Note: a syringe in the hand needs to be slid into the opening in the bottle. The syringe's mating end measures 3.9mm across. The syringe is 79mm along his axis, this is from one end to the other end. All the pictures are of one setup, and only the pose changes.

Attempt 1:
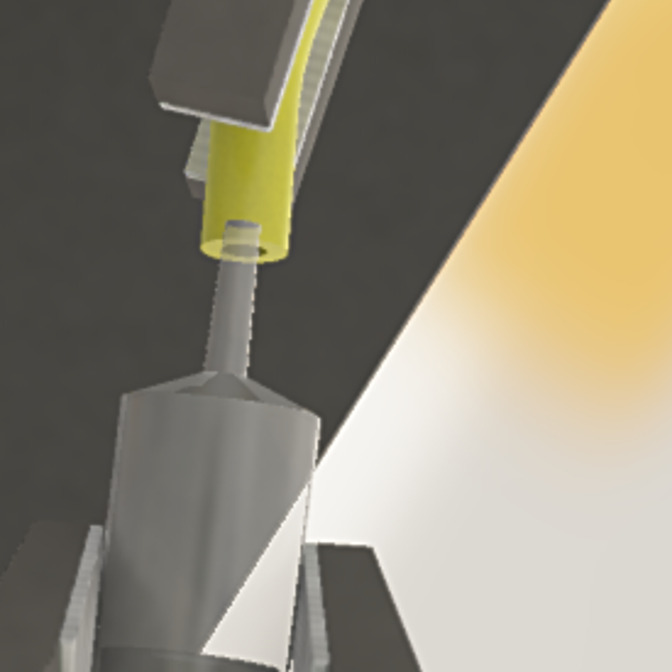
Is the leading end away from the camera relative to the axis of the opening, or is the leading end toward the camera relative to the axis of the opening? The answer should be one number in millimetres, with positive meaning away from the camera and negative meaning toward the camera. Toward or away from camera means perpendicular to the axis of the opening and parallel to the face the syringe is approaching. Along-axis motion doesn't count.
-10
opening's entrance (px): (244, 250)

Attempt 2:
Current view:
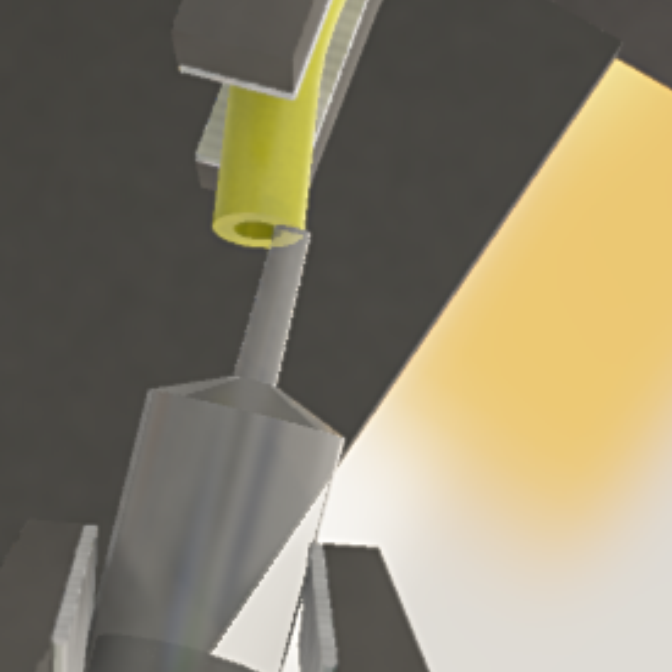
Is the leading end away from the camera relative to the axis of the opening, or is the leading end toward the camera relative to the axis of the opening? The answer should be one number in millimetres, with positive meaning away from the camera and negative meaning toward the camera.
-6
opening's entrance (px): (257, 230)

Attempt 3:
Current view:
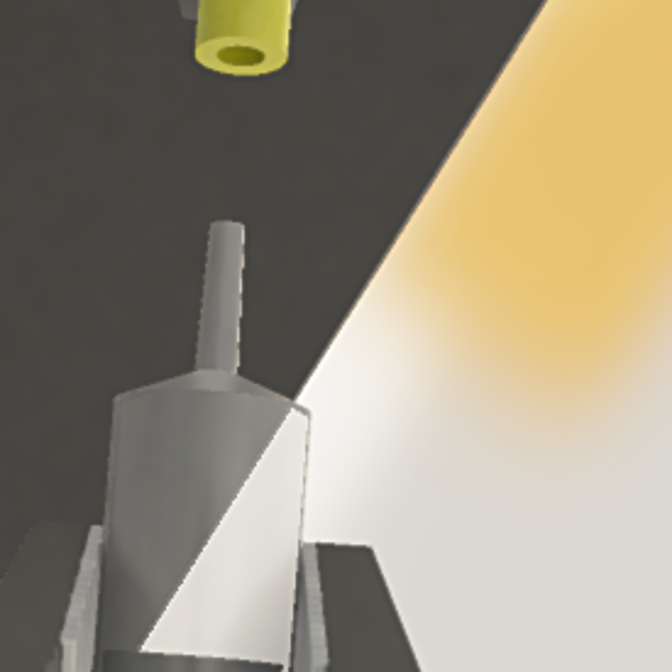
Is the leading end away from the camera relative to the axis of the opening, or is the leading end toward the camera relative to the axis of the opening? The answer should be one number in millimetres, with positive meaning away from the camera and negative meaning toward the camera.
0
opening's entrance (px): (240, 56)

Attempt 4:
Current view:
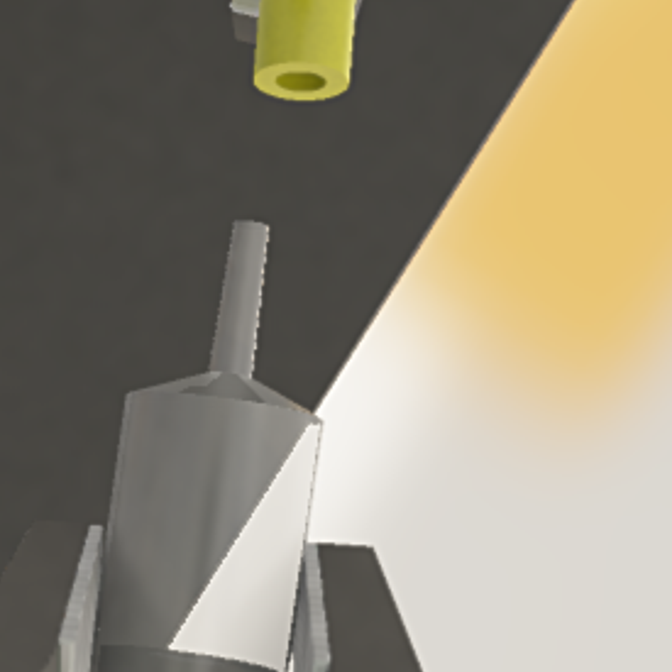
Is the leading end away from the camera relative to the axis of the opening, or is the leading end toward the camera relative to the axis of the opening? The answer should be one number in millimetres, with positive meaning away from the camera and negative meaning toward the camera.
2
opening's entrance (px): (301, 81)

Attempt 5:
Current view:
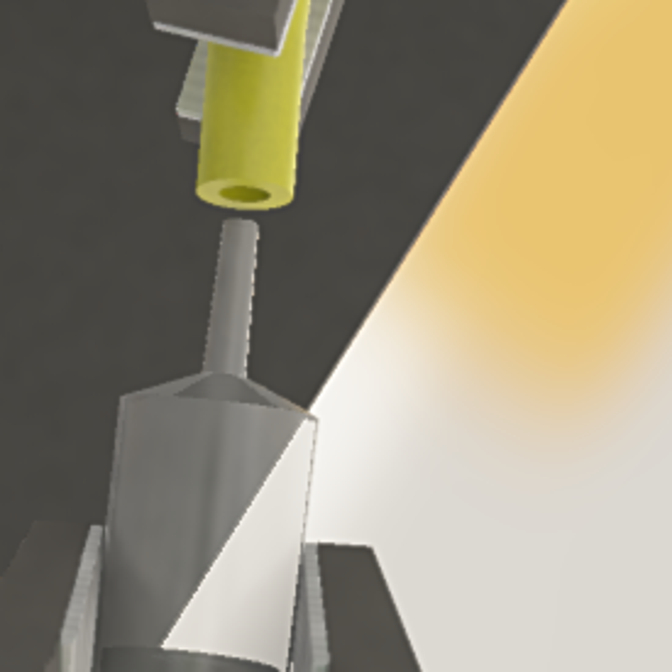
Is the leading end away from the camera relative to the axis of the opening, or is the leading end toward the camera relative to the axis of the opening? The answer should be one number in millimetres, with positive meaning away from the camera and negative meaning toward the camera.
3
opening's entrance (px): (244, 194)

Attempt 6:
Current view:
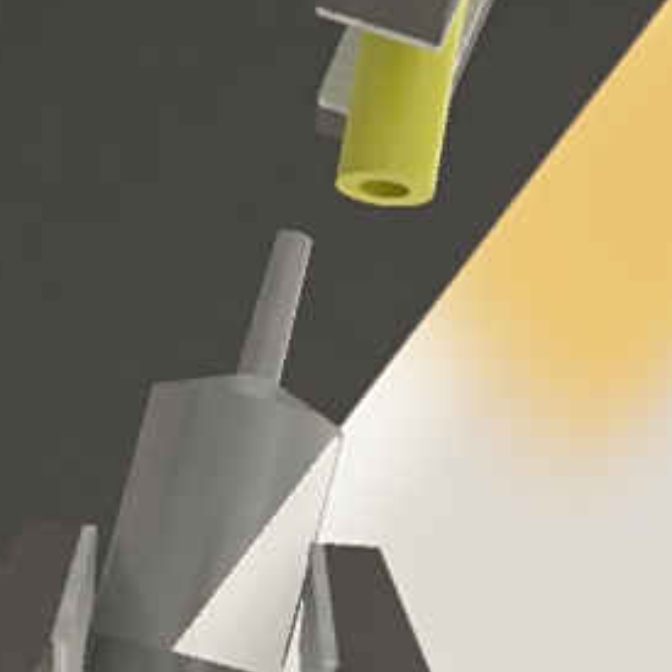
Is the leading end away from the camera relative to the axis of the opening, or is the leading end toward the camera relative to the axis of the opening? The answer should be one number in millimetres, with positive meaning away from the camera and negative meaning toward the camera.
6
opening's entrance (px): (384, 189)
